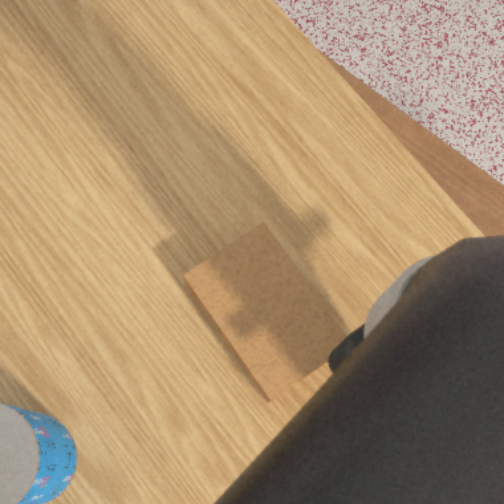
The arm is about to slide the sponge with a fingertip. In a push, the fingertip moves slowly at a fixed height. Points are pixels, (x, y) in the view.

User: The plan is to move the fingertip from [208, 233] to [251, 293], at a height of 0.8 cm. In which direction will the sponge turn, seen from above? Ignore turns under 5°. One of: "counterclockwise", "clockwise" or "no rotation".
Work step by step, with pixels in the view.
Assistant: In the view, it goes mostly down.
The center of mass is at [265, 312].
The push's line passes through the center of mass.
Pushing down, through the center of mass, slides it with almost no turn.
Answer: no rotation
